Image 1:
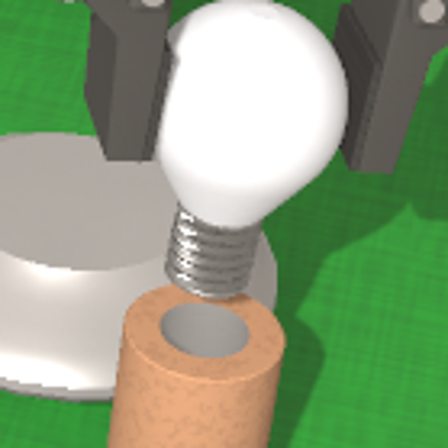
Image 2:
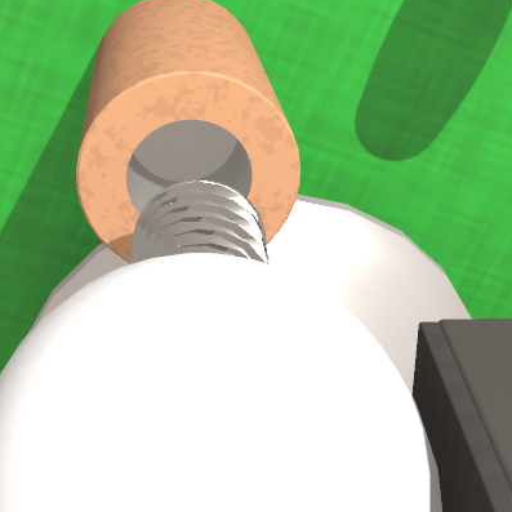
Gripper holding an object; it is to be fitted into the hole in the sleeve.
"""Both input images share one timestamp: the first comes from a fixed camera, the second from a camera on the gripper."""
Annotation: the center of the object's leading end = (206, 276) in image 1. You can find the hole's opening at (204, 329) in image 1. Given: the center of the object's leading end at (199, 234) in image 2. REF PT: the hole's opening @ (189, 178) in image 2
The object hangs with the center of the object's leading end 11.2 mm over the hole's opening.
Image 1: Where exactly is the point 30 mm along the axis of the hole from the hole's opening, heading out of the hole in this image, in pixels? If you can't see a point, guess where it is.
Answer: (223, 203)
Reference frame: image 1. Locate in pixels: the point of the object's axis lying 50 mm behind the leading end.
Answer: (254, 51)
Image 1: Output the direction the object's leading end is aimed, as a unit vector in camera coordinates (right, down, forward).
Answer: [-0.14, 0.87, 0.48]
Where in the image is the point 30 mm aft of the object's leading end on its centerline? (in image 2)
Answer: (199, 411)
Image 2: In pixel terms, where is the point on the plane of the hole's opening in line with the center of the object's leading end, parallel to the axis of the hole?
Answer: (193, 194)
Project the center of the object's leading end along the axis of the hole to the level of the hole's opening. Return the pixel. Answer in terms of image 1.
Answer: (199, 322)
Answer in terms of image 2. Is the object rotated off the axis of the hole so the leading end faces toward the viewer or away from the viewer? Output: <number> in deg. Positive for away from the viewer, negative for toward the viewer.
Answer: -2
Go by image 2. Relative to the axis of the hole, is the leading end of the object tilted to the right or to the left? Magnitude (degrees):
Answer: Right, 4°
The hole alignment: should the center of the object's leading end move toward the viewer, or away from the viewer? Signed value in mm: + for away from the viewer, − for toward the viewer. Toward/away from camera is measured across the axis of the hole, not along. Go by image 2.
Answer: -2.5
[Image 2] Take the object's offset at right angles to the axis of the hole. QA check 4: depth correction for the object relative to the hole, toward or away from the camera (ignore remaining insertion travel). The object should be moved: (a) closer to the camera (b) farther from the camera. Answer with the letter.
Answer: a
